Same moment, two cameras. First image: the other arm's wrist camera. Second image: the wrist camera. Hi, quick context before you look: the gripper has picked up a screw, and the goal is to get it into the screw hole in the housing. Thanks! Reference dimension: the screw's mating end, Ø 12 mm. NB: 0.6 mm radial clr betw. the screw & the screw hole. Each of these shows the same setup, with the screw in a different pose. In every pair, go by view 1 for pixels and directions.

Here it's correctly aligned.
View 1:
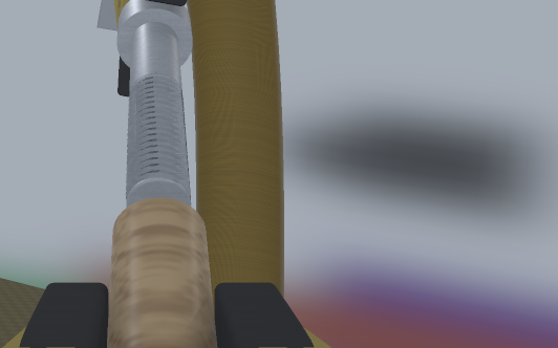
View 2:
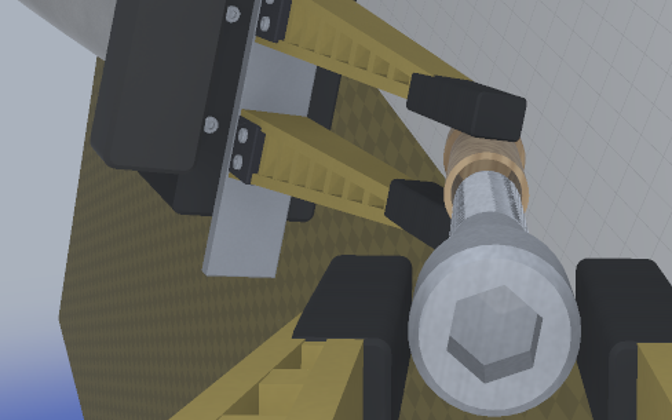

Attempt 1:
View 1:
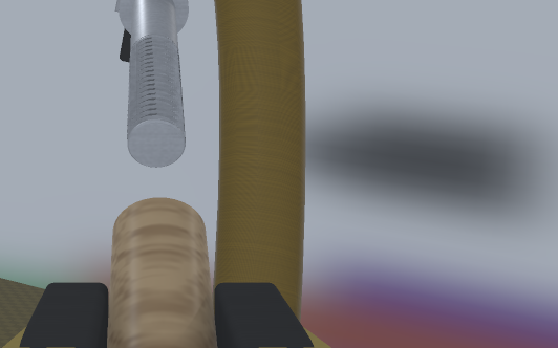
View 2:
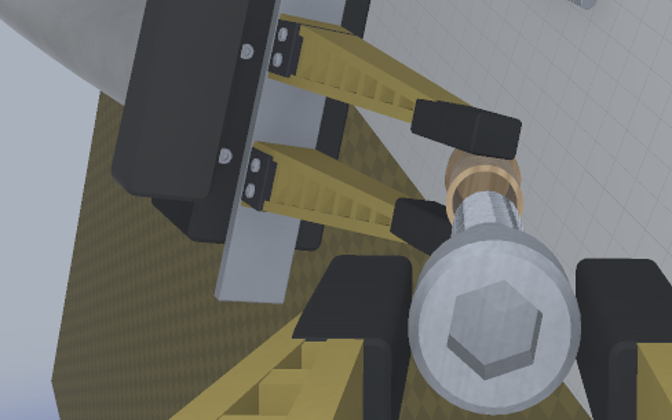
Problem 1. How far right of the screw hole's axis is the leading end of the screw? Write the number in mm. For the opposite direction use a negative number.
-0.1
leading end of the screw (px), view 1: (156, 145)

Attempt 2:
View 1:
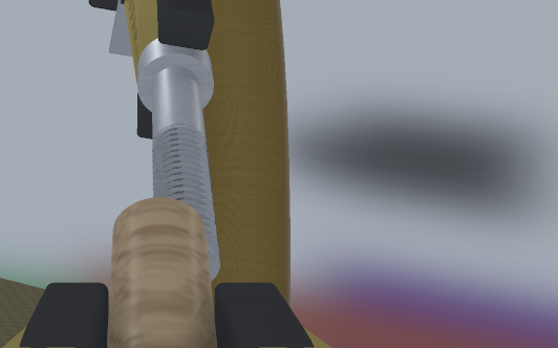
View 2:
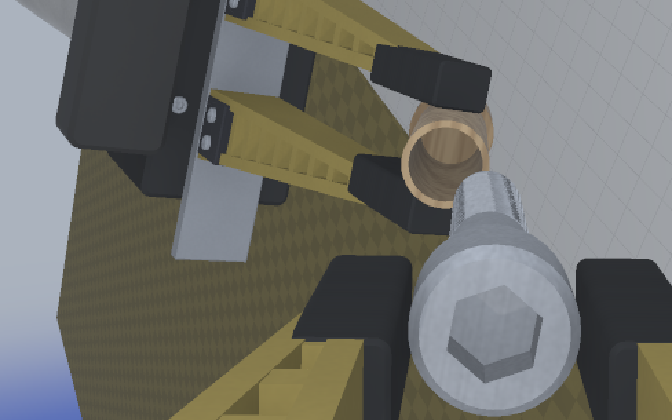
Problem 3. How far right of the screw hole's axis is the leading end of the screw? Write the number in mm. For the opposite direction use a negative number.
4.6
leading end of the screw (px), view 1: (187, 267)

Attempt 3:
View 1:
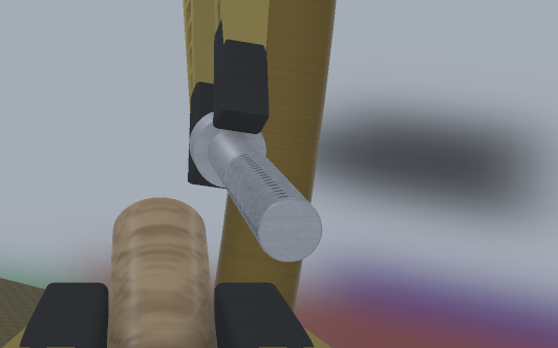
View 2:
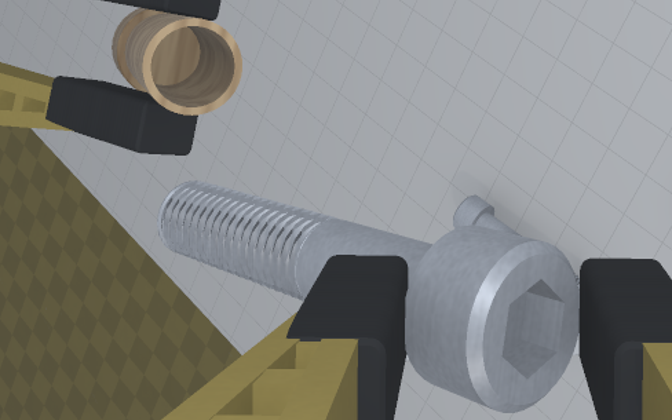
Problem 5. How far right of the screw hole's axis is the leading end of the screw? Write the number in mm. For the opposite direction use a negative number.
22.5
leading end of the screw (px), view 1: (290, 231)

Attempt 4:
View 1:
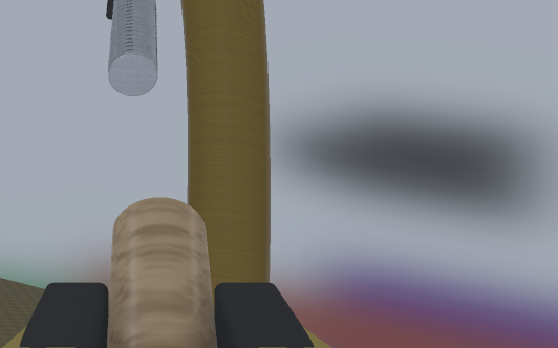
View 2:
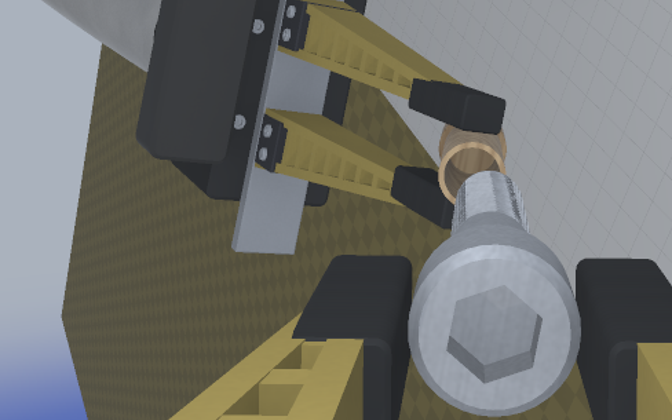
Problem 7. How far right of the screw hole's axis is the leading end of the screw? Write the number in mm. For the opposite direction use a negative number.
-5.2
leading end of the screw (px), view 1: (132, 76)

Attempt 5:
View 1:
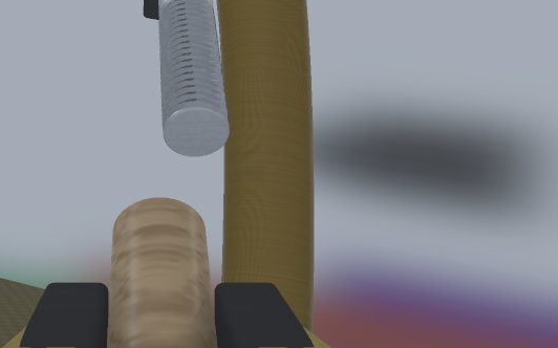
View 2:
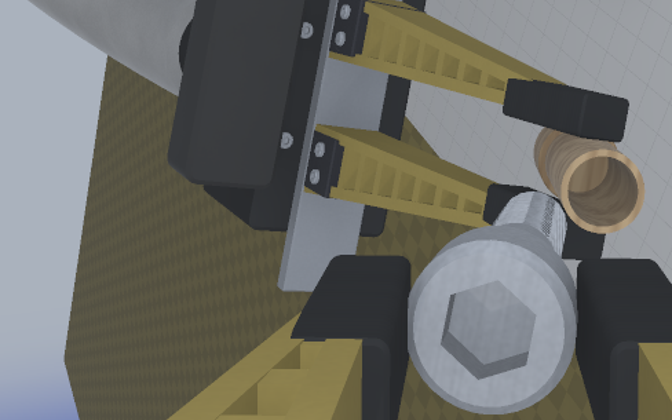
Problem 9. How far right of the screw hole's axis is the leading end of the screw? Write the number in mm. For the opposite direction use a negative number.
7.3
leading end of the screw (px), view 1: (196, 133)
